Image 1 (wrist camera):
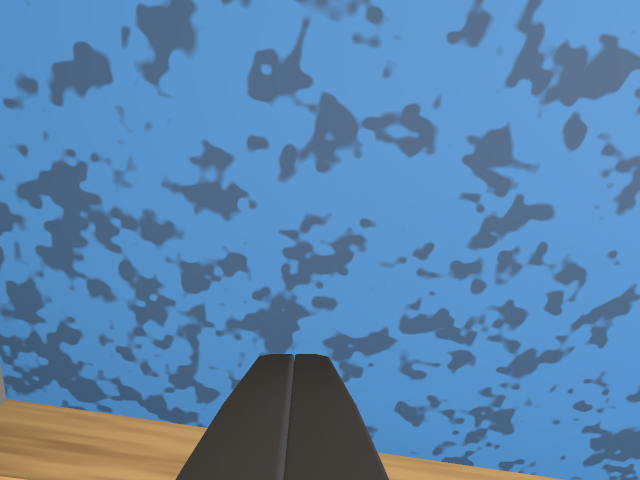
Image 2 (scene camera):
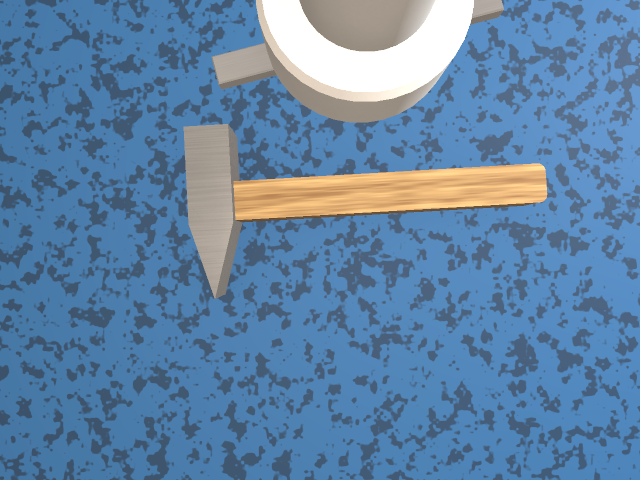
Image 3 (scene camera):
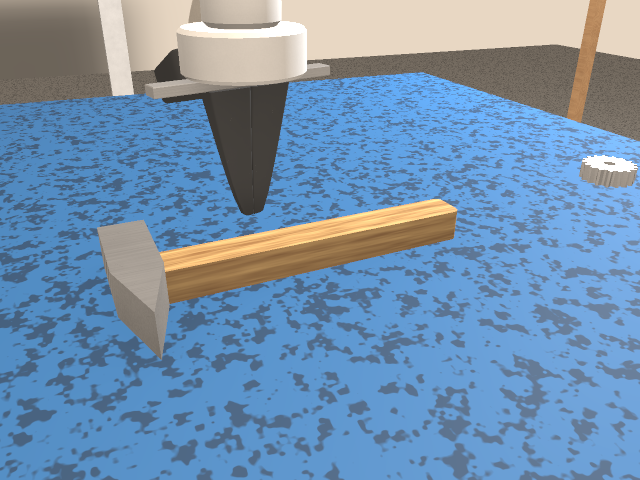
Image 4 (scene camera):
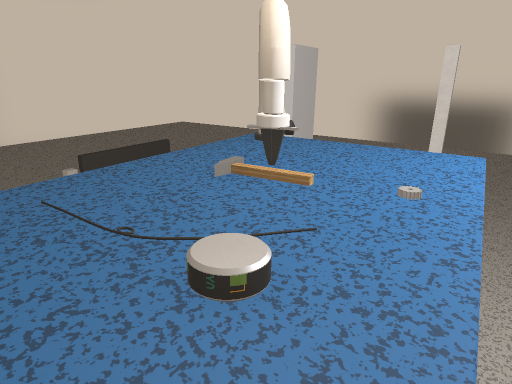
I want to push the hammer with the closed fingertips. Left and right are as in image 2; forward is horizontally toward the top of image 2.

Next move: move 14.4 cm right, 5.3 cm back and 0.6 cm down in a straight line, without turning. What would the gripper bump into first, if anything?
The hammer
